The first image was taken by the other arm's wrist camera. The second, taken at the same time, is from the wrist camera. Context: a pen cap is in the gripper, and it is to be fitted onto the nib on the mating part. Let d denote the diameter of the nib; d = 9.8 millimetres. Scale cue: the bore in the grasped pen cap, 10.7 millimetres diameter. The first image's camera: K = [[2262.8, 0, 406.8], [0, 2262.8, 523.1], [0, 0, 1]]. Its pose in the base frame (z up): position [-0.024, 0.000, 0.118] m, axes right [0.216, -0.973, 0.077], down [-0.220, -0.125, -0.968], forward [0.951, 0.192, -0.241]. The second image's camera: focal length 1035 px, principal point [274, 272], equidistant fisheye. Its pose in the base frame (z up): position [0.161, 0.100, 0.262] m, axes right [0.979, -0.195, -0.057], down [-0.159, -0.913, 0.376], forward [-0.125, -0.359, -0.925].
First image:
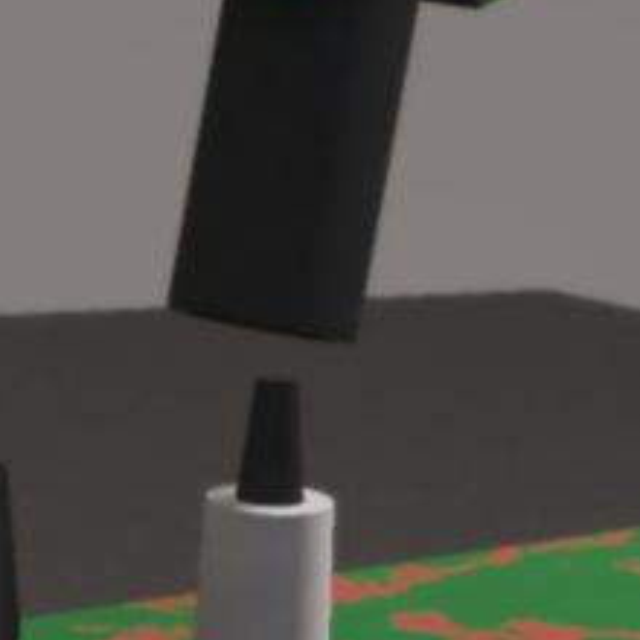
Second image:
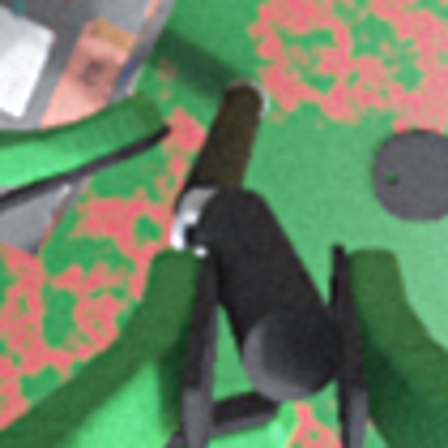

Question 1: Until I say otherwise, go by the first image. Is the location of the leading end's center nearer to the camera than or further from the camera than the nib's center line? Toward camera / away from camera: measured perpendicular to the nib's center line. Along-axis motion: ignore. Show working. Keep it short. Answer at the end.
The first image: leading end at [261, 326], nib at [277, 377]
The second image: leading end at [234, 224], nib at [188, 251]
Let g be the gap along the axis, d the offset away from the first image's camera, and s the offset to the right in the first image
s ≈ -1.4 mm
In the first image it looks 3.6 mm out along the axis: 0.98 g + 0.18 d = 3.6
In the second image it looks -7.1 mm out along the axis: 0.38 g - 0.68 d + 0.63 s = -7.1
Solving: g = 1.8 mm, d = 10.2 mm
=> further
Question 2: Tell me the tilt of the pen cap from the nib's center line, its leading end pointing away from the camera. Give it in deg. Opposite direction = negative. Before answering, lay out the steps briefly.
If it were straight, the pen cap would be seen about 81° from end-on
It's seen about 93° from end-on
Its rear end leans 93 - 81 = 12° further from the camera, so its leading end points nearer to the camera
=> -12
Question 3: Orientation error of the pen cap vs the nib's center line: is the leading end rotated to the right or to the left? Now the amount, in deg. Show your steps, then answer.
Leading end at [261, 326]
20 mm back along its center line: [311, 54]
If it were straight, that would be at [278, 45]
The difference has a component of 33.3 px to the right
At about 14.04 px/mm, that's 33.3 / 14.04 = 2.4 mm
Its rear end leans asin(2.4 / 20) = 7° that way, so its leading end points to the left
=> left, 7 degrees
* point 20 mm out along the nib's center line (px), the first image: [296, 80]
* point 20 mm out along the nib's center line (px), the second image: [172, 295]
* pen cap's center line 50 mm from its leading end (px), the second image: [295, 353]
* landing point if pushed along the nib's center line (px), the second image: [235, 221]
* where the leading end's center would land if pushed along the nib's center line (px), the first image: [259, 350]
